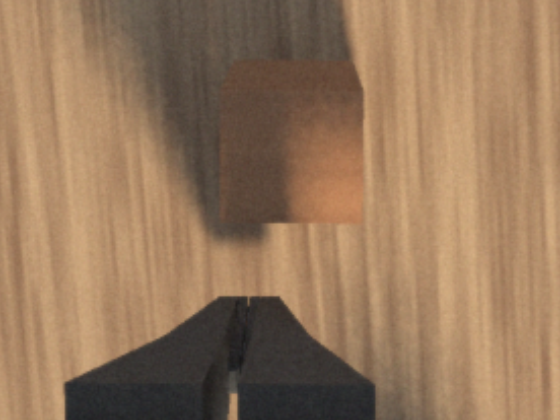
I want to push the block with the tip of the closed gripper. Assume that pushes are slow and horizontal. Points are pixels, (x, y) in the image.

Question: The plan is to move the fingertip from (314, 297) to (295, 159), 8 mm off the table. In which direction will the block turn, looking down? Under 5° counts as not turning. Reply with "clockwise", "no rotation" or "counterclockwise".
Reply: no rotation
